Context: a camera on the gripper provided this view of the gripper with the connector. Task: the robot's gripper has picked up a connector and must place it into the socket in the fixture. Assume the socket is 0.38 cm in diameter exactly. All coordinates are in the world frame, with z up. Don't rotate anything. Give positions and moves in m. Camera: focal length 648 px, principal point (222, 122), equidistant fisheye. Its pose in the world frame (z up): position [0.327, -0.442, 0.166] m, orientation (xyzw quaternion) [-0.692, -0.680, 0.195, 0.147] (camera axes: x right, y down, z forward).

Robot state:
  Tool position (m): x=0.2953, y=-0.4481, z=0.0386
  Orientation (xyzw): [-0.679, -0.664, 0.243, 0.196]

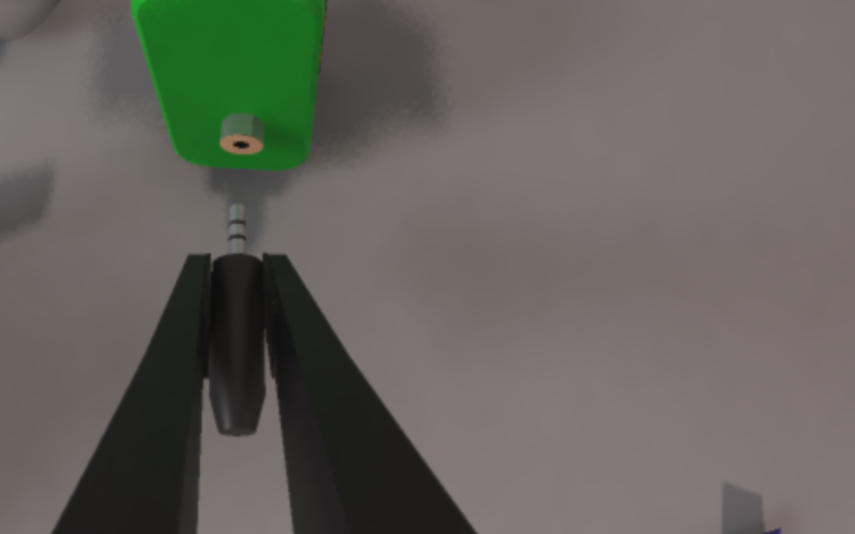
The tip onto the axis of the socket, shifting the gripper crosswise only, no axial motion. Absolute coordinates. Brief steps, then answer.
Now at x=0.2953, y=-0.4481, z=0.0386
Move by x=-0.0001, y=-0.0006, z=-0.0036
x: 0.2953 - 0.0001 = 0.2952
y: -0.4481 - 0.0006 = -0.4487
z: 0.0386 - 0.0036 = 0.0350
Answer: x=0.2952, y=-0.4487, z=0.0350

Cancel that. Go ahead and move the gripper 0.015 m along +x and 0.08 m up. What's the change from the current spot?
x=0.0150, y=0.0000, z=0.0800
